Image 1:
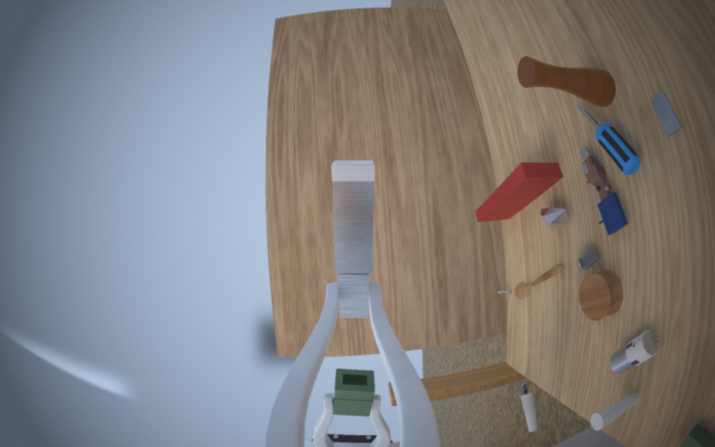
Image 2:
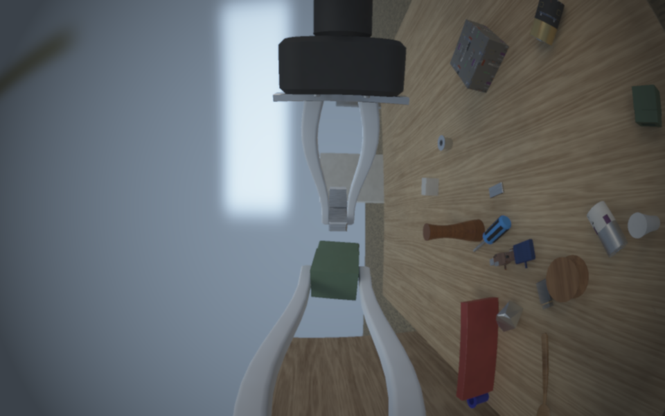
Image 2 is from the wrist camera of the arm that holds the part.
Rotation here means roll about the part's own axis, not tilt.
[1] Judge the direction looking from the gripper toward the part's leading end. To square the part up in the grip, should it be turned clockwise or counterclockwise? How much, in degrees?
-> Counterclockwise, 1°
